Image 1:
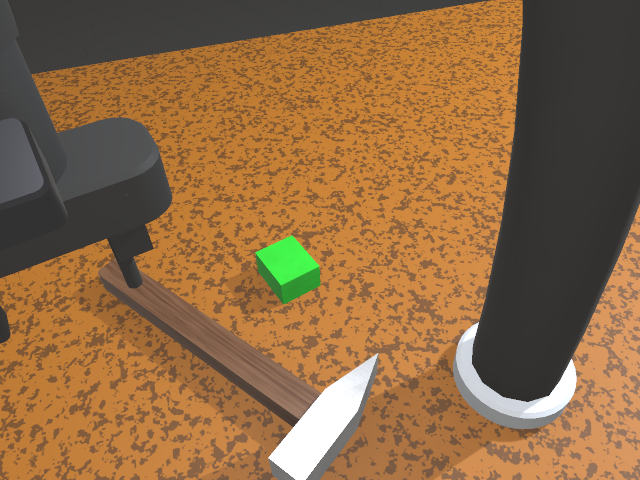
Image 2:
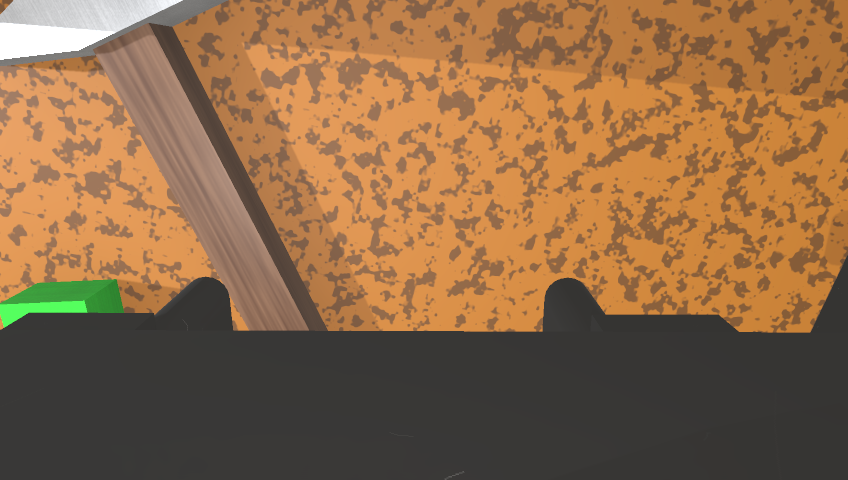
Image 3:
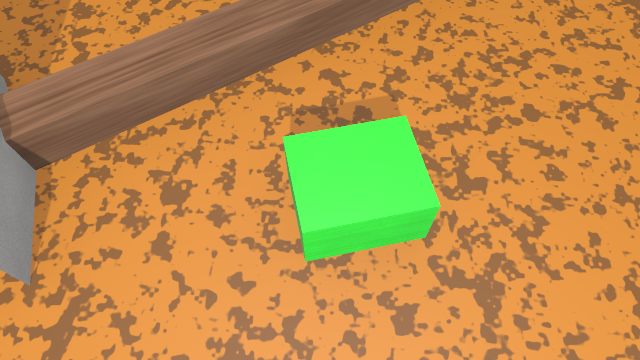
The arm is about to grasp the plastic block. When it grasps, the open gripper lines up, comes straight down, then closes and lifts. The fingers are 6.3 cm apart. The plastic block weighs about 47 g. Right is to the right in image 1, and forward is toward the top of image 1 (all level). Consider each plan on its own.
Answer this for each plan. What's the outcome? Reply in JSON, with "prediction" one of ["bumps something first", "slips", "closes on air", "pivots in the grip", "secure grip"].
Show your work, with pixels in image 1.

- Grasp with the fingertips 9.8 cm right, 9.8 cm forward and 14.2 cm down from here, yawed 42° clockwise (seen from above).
Open fingertips: [242, 307] and [312, 317]
Their height above the table: 1.1 cm
Way in: clear.
Between the pads: nothing. They close 0.6 cm to the side of it.
Answer: {"prediction": "closes on air"}

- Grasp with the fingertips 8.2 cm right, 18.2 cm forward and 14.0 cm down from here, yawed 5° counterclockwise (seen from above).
Open fingertips: [235, 255] and [291, 228]
Their height above the table: 1.3 cm
Way in: clear.
Between the pads: nothing. They close 0.8 cm to the side of it.
Answer: {"prediction": "closes on air"}

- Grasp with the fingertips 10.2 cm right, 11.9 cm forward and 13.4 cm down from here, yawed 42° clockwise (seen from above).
Open fingertips: [247, 283] and [316, 293]
Their height above the table: 1.9 cm
Way in: clear.
The fingers overlap it by 0.8 cm from their tips.
They meet a corner or a slope.
That's too steep for friction to hold.
Answer: {"prediction": "slips"}

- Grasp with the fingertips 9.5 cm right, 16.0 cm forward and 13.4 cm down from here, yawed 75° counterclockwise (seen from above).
Open fingertips: [269, 231] and [282, 278]
Their height above the table: 2.0 cm
Way in: a finger hits the plastic block at [292, 276].
Answer: {"prediction": "bumps something first"}

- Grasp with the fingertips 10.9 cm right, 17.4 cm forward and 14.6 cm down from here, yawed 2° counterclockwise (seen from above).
Open fingertips: [263, 265] and [319, 239]
Their height above the table: 0.7 cm
Way in: a finger hits the plastic block at [260, 259].
Answer: {"prediction": "bumps something first"}
